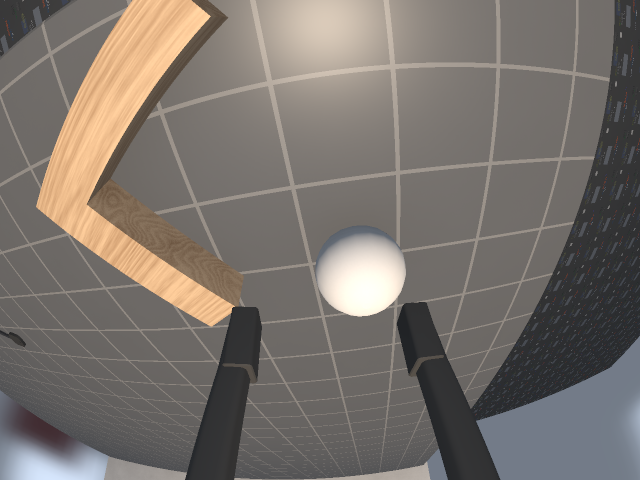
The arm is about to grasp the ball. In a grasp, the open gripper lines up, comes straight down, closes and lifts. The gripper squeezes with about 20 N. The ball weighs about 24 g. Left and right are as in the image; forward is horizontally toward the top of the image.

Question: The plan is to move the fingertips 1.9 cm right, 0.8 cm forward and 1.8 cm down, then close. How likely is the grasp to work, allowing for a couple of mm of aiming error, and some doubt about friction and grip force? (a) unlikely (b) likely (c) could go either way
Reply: b

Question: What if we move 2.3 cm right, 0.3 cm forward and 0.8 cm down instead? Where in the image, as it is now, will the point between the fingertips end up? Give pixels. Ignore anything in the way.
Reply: (379, 295)

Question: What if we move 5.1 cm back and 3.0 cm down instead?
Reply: (325, 328)

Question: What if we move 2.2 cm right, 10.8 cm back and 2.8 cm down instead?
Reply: (353, 370)
